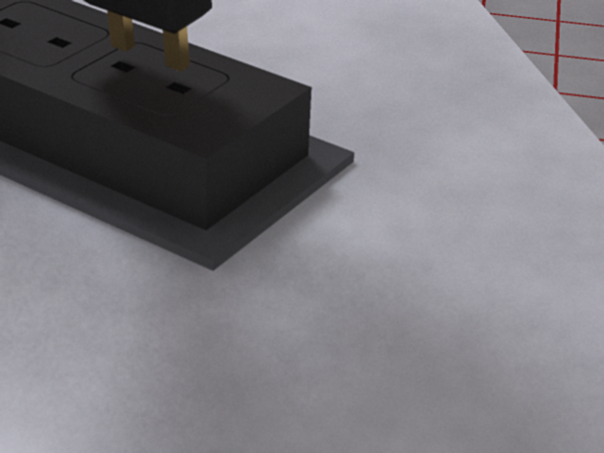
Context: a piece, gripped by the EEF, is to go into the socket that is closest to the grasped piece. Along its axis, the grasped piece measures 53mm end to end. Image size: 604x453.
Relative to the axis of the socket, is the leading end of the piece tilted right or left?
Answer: right
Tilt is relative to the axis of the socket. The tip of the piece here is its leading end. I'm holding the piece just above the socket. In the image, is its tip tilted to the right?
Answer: Yes
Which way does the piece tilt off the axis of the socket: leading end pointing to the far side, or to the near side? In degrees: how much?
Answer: far side, 2 degrees
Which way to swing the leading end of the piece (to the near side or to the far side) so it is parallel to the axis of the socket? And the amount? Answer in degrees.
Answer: near side, 2 degrees
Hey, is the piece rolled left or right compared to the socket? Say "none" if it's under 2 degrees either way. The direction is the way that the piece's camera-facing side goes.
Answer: none
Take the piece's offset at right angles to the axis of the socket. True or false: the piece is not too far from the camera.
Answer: False
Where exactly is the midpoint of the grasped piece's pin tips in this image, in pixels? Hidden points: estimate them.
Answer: (150, 57)
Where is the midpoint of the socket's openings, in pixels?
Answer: (150, 77)
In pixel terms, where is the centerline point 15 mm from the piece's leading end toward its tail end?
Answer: (146, 13)
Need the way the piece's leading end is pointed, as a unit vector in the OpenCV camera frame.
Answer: [0.01, 0.80, 0.60]
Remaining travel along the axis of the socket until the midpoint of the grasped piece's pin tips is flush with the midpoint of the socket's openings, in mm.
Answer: 4.6 mm
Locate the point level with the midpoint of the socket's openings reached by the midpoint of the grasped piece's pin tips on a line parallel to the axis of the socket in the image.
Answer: (150, 70)
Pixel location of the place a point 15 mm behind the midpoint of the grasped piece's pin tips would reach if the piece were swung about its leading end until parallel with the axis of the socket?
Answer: (149, 12)
